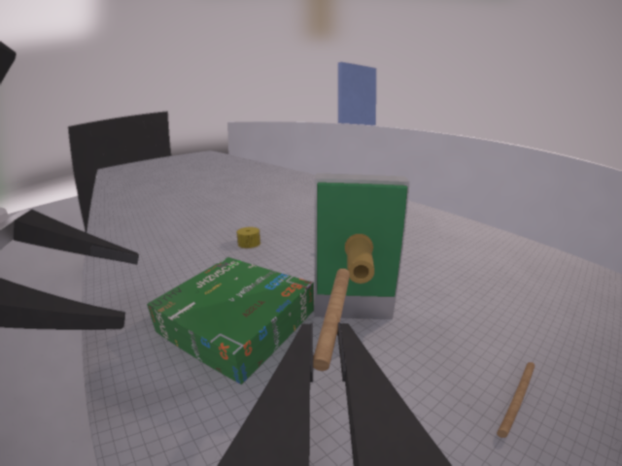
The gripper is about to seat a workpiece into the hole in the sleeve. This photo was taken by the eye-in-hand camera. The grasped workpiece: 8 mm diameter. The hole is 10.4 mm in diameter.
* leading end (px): (343, 274)
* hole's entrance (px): (361, 272)
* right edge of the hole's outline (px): (368, 271)
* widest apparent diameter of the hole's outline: 16 px
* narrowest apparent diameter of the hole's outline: 14 px
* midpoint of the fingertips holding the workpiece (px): (325, 327)
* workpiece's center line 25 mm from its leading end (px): (337, 297)
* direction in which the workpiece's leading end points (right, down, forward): [0.21, -0.40, 0.89]
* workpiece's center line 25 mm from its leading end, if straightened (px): (342, 296)

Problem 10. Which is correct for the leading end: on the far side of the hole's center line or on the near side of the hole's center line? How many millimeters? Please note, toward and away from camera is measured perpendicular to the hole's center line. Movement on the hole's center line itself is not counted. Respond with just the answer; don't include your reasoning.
3.2 mm to the near side

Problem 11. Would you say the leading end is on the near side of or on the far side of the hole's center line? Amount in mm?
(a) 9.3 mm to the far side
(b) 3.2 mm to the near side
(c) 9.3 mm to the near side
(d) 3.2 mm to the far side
b

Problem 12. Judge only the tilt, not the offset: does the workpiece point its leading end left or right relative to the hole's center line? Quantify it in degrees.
6° right

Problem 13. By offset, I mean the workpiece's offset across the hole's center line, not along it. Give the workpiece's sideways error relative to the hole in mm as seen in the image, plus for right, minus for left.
-11.4 mm

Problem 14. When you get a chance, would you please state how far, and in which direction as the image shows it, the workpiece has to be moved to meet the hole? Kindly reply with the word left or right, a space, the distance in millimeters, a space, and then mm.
right 11.4 mm

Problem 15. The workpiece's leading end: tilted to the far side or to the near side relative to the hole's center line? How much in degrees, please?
2° to the near side
